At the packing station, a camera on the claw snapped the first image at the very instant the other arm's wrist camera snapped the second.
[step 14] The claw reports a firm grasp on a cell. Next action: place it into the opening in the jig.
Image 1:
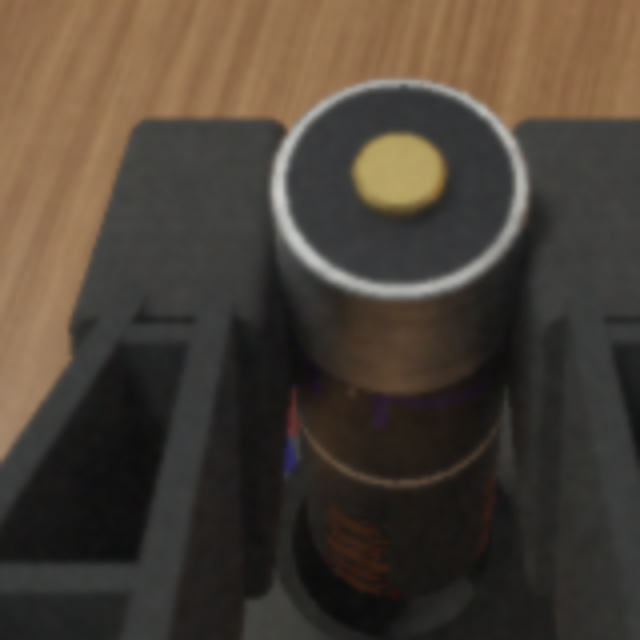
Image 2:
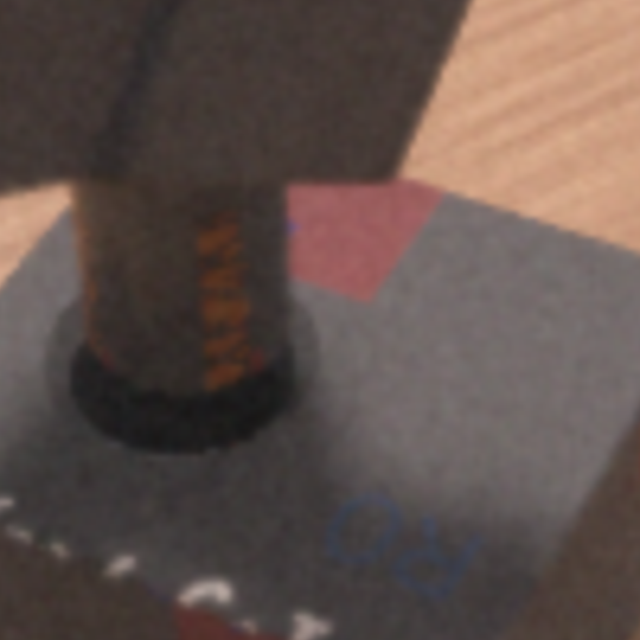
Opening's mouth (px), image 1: (392, 531)
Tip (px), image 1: (400, 510)
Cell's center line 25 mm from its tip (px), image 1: (400, 374)
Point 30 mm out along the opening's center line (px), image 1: (390, 371)
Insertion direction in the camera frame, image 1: [0.00, 0.54, 0.84]
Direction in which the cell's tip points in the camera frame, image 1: [0.00, 0.54, 0.84]
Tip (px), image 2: (189, 321)
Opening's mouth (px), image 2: (181, 354)
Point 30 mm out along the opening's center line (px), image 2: (149, 10)
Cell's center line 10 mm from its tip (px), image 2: (180, 213)
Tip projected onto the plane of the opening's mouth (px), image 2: (192, 355)
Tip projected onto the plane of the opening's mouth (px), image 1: (400, 526)
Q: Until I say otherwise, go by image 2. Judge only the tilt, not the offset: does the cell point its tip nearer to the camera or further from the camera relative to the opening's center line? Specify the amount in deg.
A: 0°
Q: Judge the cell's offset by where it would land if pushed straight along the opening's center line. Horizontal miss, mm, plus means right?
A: 0.8 mm
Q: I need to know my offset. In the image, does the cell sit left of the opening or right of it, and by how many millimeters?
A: Right of it, 0.8 mm
